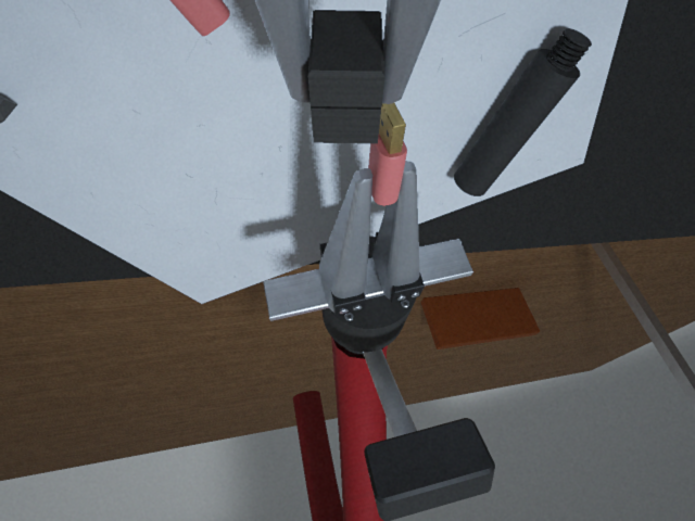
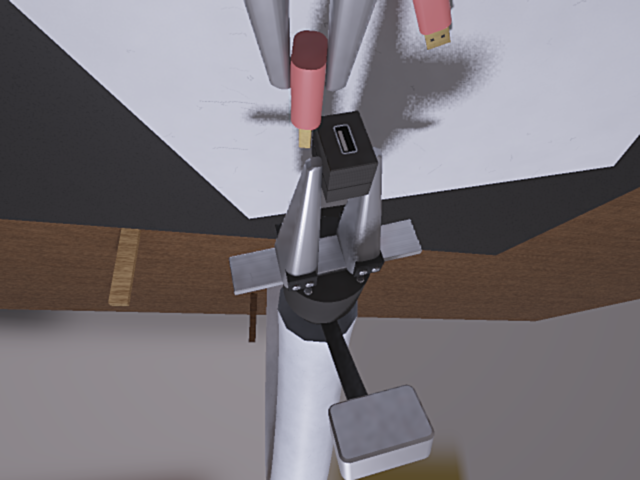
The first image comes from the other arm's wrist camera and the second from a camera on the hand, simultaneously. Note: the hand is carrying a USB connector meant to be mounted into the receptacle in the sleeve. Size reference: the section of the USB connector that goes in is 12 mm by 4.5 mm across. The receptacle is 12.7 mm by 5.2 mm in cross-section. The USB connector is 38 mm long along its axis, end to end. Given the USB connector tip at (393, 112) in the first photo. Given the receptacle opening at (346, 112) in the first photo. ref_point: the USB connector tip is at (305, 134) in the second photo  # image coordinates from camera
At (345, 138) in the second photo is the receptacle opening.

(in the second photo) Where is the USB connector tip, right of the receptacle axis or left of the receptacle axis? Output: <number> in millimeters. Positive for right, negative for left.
-15

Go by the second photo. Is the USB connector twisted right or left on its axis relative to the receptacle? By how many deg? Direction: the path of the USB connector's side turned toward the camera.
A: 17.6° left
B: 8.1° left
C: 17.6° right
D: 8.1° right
A

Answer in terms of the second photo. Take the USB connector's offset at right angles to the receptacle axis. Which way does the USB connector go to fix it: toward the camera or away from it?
Away from the camera, 2 mm.

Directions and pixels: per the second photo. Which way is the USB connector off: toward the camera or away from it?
Toward the camera, 2 mm.

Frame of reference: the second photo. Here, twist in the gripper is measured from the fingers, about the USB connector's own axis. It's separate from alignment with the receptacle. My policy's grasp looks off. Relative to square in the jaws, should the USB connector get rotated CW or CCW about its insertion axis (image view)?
CCW

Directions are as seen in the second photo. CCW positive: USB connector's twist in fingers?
-3.4°

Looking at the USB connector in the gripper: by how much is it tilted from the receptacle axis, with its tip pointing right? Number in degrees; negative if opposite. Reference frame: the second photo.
-0.9

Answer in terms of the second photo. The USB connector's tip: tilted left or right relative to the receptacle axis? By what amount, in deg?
left, 0.9°
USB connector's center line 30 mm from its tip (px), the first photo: (384, 176)
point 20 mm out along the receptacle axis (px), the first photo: (345, 157)
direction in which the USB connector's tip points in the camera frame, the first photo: [0.02, -0.50, -0.87]
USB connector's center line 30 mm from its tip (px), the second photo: (308, 71)
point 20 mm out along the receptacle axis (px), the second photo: (352, 99)
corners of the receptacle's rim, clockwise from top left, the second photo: (334, 127), (347, 125), (356, 151), (343, 153)
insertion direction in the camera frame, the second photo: [-0.05, 0.42, 0.91]
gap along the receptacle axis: 3 mm
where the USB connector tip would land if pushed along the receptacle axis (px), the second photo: (305, 139)
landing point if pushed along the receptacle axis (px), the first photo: (394, 106)

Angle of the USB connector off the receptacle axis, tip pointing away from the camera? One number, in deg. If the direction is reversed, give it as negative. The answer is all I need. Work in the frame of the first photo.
2.0

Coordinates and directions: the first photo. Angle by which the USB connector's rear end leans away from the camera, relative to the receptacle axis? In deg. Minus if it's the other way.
-2.0
